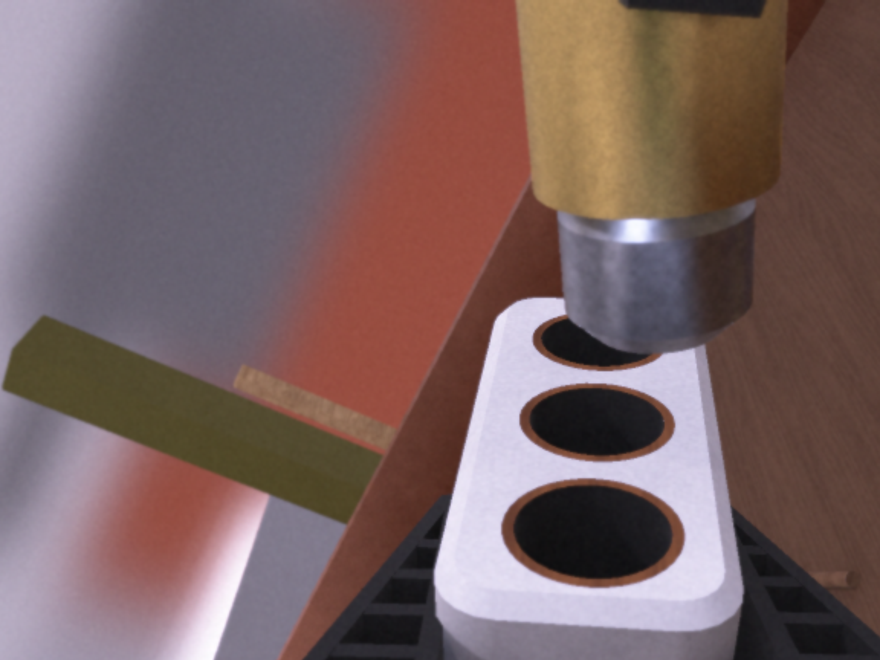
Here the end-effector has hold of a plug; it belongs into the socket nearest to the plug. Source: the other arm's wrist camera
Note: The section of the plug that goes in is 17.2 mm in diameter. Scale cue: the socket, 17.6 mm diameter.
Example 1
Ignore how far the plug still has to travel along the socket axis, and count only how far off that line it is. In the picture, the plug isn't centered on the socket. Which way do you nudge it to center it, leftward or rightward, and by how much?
Leftward, 5.1 mm
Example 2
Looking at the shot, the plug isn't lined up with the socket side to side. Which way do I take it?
Left
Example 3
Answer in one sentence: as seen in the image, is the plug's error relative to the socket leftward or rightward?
Its error is rightward.
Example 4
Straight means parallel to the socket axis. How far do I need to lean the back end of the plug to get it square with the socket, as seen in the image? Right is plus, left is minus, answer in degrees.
6°
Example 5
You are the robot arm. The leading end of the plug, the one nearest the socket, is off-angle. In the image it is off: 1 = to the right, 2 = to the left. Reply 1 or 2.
1
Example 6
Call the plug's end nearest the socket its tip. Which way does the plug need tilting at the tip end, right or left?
Left
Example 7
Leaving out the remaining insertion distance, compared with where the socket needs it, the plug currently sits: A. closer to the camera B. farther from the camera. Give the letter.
A
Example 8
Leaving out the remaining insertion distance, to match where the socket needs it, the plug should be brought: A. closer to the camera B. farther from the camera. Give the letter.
B
